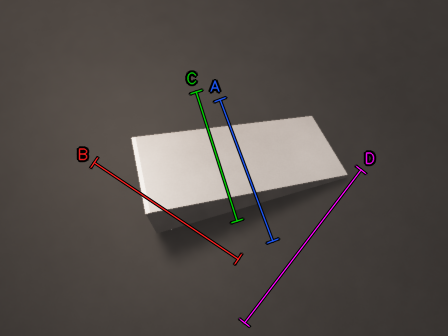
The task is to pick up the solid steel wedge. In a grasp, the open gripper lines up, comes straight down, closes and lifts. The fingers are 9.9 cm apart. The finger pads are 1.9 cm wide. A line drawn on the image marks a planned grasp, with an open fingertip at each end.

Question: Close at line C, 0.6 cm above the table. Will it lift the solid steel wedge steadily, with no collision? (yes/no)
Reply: yes
